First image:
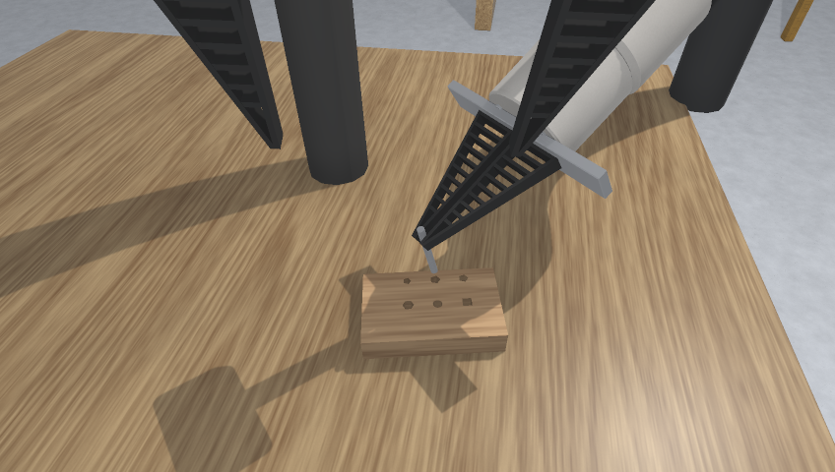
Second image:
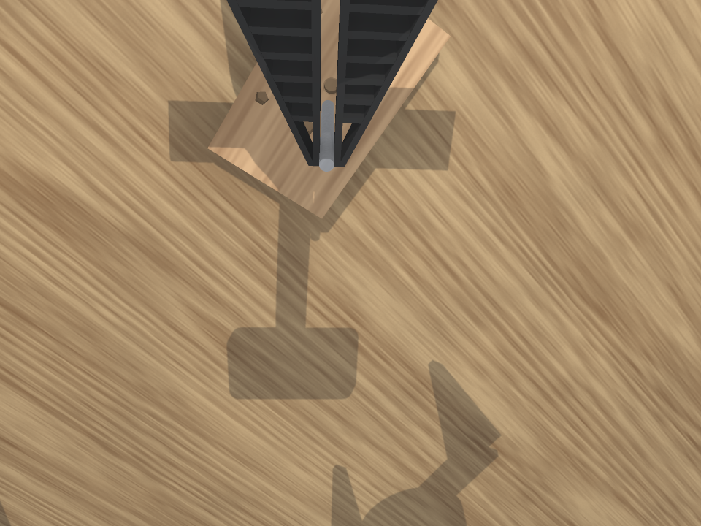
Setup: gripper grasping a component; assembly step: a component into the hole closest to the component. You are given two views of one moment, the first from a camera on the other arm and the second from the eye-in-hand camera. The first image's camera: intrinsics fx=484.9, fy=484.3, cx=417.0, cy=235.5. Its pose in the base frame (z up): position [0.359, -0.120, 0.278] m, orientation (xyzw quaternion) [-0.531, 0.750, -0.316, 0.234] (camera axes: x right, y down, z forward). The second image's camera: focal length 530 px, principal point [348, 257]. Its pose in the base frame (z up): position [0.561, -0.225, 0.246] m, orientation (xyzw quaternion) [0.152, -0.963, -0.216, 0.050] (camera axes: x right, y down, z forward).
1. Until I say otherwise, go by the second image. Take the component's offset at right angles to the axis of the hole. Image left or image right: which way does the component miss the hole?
Image left
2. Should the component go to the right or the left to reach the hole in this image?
The right
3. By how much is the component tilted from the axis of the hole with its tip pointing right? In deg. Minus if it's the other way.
1
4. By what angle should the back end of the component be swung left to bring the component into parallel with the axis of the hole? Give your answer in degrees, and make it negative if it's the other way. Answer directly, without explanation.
-1
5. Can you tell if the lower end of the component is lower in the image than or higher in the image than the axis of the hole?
lower
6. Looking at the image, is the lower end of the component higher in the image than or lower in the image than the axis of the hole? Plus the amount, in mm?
2.2 mm lower
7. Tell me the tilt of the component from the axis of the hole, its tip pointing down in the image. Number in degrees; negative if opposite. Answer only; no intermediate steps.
-14
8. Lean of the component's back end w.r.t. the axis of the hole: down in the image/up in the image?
down
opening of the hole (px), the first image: [437, 303]
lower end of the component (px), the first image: [434, 270]
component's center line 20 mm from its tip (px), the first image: [428, 252]
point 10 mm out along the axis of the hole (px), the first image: [437, 294]
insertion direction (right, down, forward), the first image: [0.02, 0.72, 0.69]
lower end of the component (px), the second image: [328, 106]
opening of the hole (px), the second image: [331, 86]
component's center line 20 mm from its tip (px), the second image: [327, 131]
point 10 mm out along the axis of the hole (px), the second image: [331, 90]
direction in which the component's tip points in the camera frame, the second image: [-0.02, -0.63, 0.77]
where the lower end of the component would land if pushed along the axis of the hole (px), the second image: [328, 91]
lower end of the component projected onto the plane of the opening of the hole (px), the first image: [433, 303]
